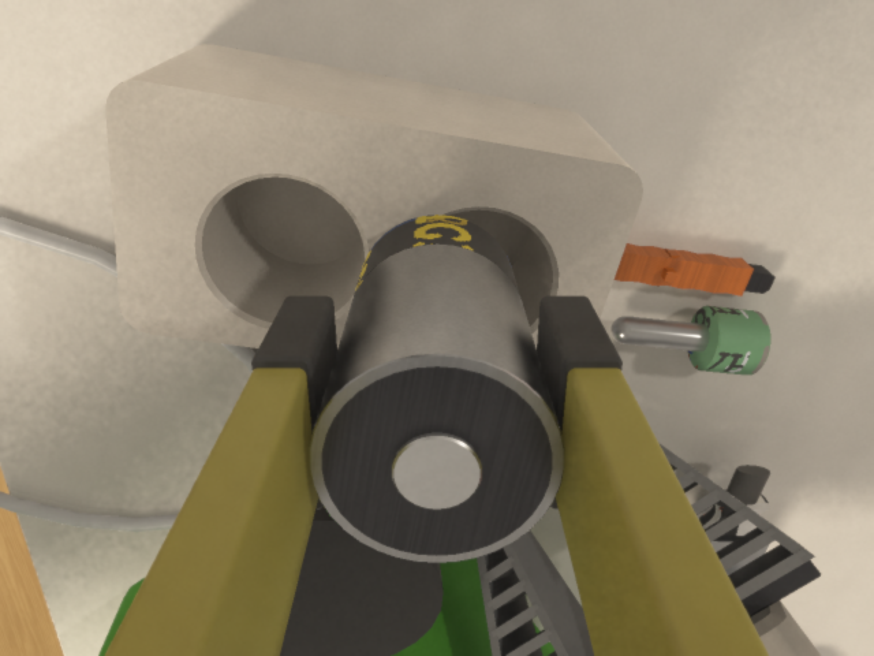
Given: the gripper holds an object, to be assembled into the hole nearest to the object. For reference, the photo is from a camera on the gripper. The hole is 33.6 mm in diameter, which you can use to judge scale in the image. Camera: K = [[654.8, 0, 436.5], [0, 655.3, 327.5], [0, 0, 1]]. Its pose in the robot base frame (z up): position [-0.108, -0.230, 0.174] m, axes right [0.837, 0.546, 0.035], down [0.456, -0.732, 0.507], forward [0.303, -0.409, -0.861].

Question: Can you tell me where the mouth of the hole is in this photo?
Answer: (476, 286)
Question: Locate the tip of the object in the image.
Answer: (436, 290)
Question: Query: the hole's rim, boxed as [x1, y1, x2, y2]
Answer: [398, 212, 553, 351]
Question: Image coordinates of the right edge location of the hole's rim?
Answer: (553, 275)
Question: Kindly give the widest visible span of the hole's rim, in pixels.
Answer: 156 px
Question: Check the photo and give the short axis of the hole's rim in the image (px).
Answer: 138 px
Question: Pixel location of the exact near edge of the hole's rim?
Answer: (467, 212)
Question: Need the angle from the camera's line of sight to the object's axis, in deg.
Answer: 22.1°
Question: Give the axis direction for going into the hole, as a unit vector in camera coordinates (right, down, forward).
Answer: [-0.04, -0.51, 0.86]
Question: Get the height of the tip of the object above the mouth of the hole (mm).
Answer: 1.6 mm
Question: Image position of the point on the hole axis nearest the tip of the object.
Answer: (476, 289)
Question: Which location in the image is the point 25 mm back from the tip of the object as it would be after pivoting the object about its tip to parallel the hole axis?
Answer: (441, 353)
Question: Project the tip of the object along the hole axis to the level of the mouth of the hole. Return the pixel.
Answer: (436, 286)
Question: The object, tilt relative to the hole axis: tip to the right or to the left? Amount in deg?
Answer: Right, 1.3°
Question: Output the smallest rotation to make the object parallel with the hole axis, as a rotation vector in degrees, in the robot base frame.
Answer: [3, 4, 0]
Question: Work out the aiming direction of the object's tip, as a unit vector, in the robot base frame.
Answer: [0.08, -0.06, -1.00]
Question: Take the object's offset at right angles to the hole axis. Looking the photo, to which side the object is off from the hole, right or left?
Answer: Left
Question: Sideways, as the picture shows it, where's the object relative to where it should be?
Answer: Too far left
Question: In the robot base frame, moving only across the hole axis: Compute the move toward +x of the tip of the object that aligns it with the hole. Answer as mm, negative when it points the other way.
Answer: 7.1
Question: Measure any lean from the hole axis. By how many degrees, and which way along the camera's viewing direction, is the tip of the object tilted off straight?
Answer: 5.4° away from the camera
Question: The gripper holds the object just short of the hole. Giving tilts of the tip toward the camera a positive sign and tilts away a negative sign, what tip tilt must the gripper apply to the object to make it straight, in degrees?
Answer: +5.4°
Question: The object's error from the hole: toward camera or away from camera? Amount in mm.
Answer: Toward camera, 1.2 mm.
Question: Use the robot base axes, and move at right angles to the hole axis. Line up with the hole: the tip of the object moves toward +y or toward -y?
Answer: +y
